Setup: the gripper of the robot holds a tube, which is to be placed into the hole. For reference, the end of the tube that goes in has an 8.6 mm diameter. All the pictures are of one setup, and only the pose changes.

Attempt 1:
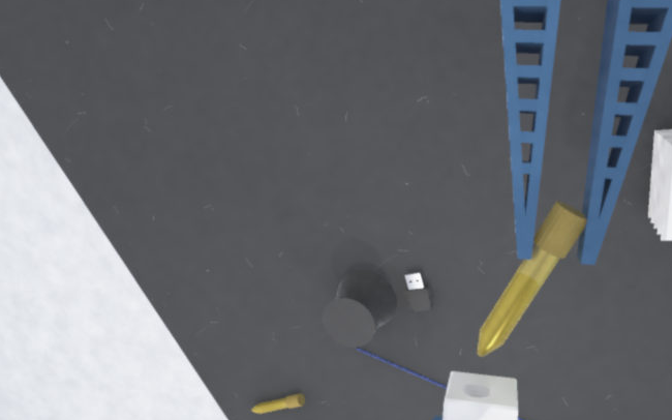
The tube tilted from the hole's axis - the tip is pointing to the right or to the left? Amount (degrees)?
24° left
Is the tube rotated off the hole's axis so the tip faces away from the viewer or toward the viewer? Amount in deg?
6° away
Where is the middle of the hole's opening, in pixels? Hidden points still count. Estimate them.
x=476, y=390
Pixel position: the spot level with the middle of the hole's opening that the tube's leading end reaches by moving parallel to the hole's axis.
x=477, y=385
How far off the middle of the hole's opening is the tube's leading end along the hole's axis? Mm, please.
11.1 mm

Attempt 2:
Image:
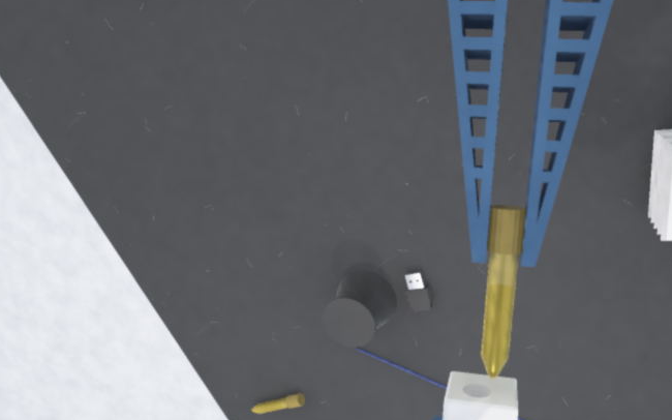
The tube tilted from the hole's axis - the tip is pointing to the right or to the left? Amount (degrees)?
0°
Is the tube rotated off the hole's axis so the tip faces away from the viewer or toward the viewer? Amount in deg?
0°
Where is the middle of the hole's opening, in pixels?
x=476, y=390
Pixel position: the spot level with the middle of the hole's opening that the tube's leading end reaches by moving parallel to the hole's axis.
x=491, y=392
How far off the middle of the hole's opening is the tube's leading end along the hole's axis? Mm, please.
5.3 mm

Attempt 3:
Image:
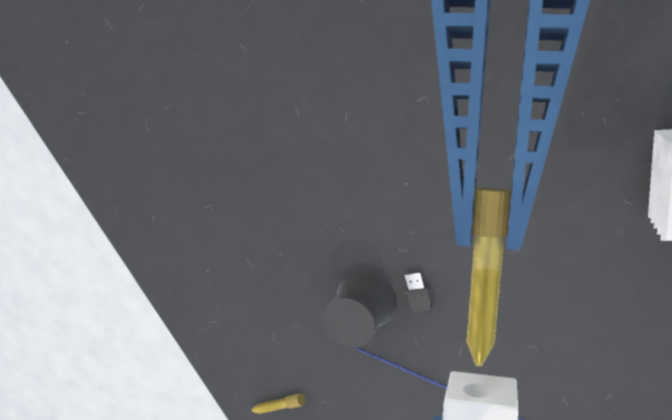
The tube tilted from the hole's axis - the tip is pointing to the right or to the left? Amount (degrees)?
0°
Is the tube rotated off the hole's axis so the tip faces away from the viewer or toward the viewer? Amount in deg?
0°
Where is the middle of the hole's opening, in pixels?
x=476, y=390
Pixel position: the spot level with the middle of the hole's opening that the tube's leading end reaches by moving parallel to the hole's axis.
x=476, y=394
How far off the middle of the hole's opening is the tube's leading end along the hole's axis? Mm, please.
10.4 mm

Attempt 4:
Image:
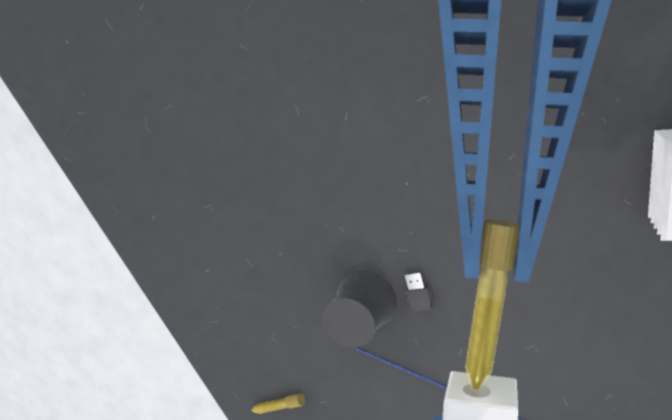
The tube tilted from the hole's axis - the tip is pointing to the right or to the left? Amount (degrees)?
4° left
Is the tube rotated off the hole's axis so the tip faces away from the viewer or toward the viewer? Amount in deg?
0°
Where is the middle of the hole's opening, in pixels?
x=476, y=390
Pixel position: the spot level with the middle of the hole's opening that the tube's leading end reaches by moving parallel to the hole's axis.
x=474, y=392
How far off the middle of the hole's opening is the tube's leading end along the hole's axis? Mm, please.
0.9 mm

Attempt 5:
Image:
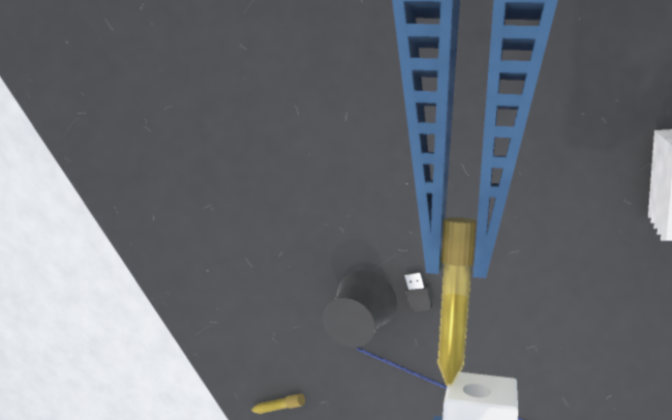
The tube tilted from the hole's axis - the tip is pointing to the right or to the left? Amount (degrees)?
0°
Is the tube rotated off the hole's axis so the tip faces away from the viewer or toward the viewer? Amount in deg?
0°
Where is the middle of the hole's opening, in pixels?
x=476, y=390
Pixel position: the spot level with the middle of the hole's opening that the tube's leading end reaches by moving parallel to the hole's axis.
x=449, y=385
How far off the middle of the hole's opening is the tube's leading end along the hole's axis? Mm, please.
0.2 mm

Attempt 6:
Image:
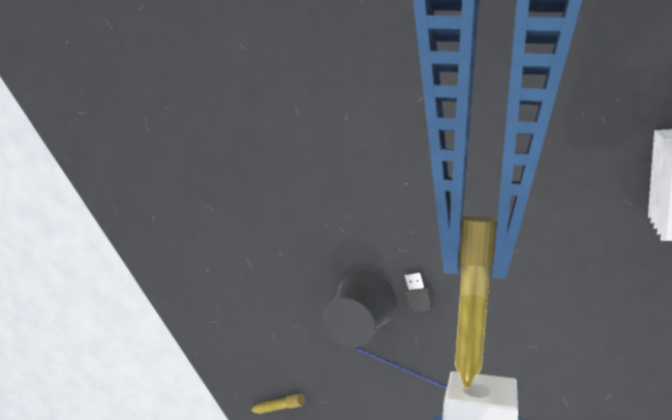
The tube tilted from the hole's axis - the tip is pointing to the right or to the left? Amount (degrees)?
0°
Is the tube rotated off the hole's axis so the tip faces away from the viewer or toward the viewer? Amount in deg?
0°
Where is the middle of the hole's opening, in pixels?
x=476, y=390
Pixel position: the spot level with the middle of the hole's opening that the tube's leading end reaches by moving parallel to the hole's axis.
x=466, y=392
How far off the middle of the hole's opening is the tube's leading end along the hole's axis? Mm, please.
1.5 mm

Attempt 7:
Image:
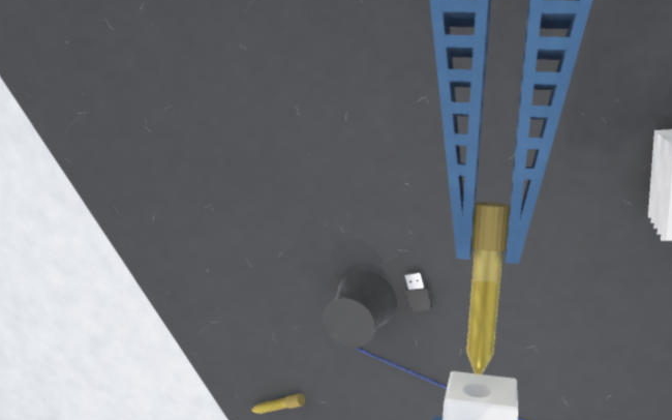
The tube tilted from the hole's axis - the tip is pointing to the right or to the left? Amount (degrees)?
0°
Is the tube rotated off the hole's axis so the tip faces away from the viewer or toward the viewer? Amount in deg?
0°
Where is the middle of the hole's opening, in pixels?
x=476, y=390
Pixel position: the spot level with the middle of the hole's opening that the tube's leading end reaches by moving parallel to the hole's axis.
x=476, y=390
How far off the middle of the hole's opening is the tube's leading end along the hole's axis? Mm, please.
5.8 mm

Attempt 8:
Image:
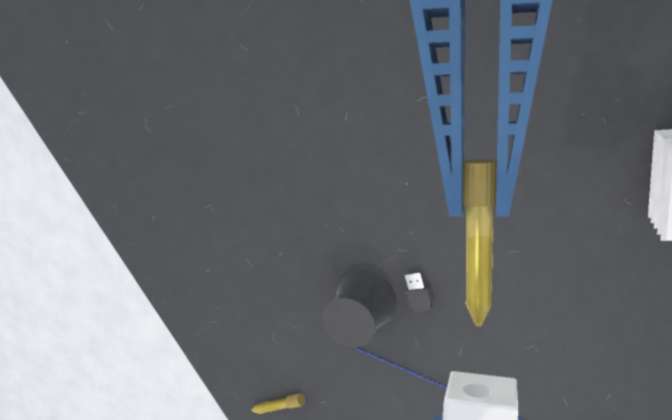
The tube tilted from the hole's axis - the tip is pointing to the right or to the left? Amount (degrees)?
4° right
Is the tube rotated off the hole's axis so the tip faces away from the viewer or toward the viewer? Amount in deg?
5° away
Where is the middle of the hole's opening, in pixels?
x=476, y=390
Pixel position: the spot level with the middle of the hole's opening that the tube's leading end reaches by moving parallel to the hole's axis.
x=474, y=372
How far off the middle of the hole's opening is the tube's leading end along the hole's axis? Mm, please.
18.1 mm
